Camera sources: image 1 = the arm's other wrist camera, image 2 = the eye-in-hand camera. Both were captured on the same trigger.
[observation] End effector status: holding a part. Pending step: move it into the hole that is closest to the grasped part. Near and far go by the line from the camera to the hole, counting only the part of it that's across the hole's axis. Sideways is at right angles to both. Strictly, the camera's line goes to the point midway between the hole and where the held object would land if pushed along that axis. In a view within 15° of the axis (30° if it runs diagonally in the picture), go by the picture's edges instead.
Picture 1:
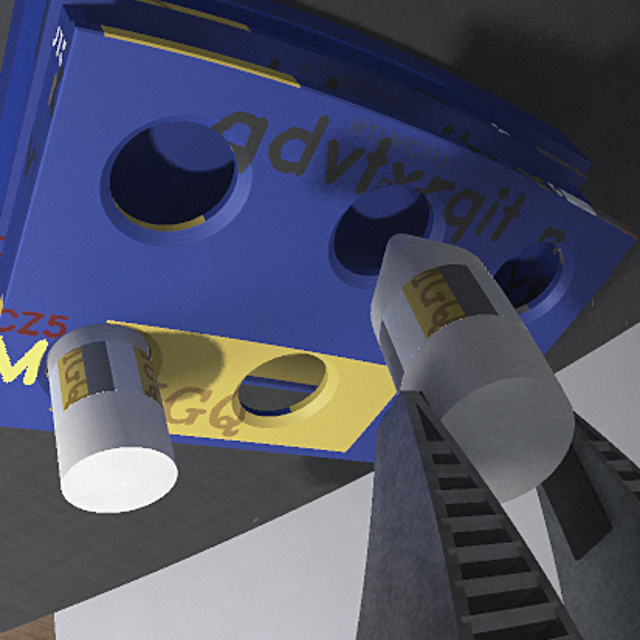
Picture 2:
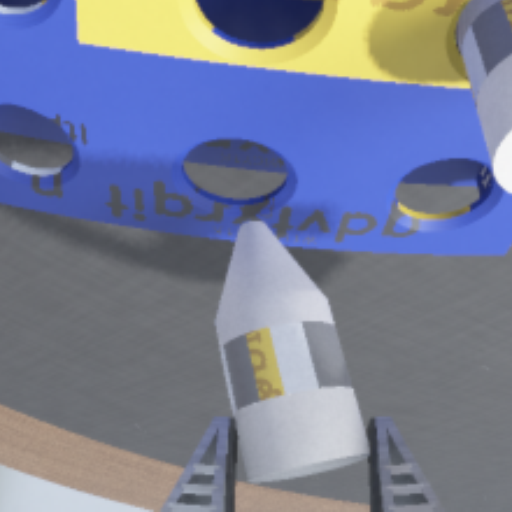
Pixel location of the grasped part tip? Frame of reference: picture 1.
(400, 247)
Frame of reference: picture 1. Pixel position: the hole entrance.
(389, 238)
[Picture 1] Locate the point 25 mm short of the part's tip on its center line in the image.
(444, 326)
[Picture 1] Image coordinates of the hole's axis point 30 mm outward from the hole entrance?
(458, 354)
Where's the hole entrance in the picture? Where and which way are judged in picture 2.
(234, 180)
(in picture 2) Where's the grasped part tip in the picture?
(252, 227)
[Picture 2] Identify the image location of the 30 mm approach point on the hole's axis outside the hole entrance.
(222, 305)
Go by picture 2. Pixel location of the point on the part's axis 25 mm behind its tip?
(278, 340)
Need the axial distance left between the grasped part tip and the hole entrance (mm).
9
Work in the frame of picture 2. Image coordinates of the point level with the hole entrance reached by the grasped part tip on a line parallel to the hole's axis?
(254, 194)
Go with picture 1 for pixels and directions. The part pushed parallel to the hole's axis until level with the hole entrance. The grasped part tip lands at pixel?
(380, 217)
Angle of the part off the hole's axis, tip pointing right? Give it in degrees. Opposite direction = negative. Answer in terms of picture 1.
1
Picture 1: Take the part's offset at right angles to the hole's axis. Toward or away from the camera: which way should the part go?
Away from the camera
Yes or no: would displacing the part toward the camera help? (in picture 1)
No
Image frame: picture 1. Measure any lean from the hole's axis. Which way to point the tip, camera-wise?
Toward the camera.
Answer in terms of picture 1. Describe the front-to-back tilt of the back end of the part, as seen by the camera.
Leaning toward the camera
